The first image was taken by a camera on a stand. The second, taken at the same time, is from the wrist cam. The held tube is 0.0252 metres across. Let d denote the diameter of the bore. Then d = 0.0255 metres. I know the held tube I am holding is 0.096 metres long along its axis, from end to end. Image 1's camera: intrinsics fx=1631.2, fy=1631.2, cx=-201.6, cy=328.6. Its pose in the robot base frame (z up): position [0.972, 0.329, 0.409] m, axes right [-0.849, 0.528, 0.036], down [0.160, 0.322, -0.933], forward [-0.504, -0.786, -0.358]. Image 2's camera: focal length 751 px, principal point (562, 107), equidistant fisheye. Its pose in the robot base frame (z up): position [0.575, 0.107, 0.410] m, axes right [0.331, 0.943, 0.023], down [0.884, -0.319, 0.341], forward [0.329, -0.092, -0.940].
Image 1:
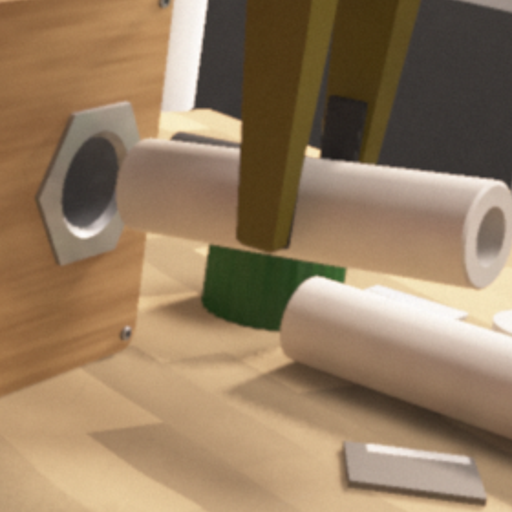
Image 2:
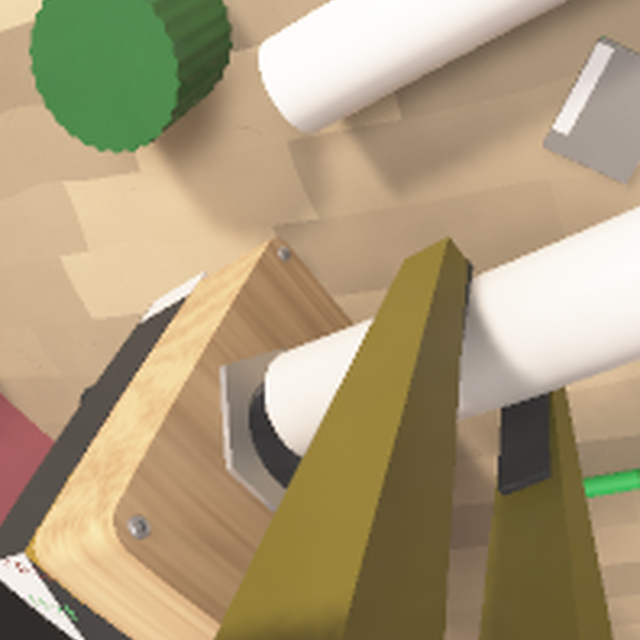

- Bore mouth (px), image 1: (95, 184)
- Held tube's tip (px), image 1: (145, 185)
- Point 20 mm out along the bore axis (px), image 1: (156, 201)
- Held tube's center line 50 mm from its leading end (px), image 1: (310, 209)
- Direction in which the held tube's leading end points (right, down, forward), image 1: [-0.67, -0.19, 0.72]
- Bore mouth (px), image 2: (294, 437)
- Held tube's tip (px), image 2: (306, 405)
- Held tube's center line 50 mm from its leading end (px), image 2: (495, 340)
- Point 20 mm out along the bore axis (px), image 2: (358, 410)
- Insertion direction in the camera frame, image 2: [-0.86, 0.48, 0.15]
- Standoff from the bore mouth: 10.8 mm
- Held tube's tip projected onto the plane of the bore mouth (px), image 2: (272, 419)
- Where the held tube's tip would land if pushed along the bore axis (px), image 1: (112, 176)

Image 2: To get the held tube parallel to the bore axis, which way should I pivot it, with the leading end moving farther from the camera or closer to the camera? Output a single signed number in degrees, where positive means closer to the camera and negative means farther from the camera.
5

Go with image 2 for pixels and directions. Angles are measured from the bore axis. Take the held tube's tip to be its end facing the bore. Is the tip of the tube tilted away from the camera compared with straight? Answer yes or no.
yes

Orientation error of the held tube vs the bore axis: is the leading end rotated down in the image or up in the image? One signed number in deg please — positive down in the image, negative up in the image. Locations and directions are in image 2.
-4

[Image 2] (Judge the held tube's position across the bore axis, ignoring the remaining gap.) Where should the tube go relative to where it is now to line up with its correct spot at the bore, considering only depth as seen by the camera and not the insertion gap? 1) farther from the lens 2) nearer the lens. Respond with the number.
1

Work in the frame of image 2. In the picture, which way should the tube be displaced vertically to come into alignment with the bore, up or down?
Down

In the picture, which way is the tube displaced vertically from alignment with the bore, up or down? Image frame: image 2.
Up

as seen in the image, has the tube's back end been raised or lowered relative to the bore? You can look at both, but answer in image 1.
it's been raised.

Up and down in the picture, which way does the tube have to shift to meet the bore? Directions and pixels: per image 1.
Down

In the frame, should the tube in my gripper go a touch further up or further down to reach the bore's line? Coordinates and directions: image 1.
down
